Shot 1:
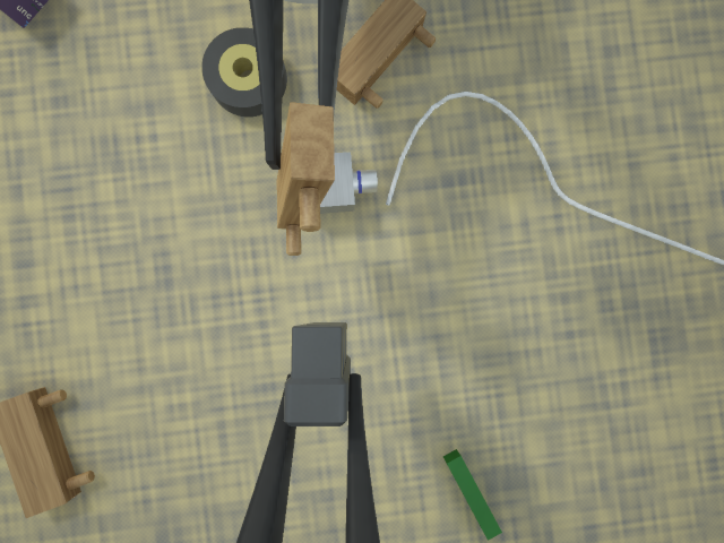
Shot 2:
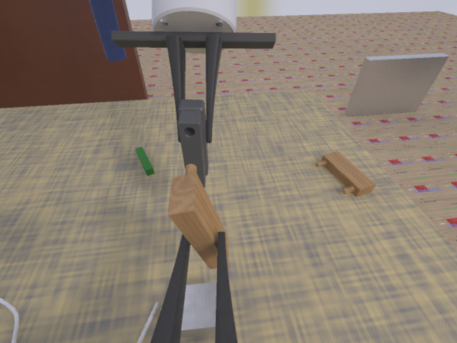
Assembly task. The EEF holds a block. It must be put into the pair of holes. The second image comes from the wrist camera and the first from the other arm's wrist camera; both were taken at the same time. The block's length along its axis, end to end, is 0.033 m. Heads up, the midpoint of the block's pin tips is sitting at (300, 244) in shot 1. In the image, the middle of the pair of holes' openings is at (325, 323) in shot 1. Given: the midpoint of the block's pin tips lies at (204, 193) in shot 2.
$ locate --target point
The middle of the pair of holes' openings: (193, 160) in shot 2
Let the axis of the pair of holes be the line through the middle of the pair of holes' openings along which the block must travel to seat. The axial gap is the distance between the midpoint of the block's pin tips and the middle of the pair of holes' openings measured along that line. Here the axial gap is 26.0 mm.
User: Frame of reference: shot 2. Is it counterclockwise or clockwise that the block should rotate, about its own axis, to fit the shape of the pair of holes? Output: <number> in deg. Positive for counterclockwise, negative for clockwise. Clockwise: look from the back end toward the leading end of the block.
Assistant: -15
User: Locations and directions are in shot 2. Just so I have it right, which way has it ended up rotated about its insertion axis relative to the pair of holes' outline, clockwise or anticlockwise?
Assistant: Anticlockwise
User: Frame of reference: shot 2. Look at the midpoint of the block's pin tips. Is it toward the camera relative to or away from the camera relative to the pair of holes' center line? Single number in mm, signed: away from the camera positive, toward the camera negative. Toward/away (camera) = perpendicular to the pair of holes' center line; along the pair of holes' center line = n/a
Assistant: 0
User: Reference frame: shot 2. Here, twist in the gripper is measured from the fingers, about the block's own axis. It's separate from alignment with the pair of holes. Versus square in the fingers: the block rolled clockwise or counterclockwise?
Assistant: counterclockwise
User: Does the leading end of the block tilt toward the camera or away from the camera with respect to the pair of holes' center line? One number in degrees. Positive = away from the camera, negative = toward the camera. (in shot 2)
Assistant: 0
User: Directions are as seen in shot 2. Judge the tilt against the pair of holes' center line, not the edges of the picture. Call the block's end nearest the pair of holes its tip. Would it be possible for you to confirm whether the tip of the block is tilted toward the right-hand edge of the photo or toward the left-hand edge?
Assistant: It is tilted toward the left-hand edge.
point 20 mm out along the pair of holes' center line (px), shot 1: (326, 262)
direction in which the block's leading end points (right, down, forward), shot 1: [0.03, 1.00, -0.09]
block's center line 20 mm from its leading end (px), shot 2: (203, 223)
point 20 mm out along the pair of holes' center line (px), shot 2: (190, 183)
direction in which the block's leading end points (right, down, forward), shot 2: [-0.05, -0.73, 0.68]
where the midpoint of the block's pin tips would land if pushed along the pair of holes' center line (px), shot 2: (206, 162)
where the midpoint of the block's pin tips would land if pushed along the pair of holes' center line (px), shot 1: (299, 323)
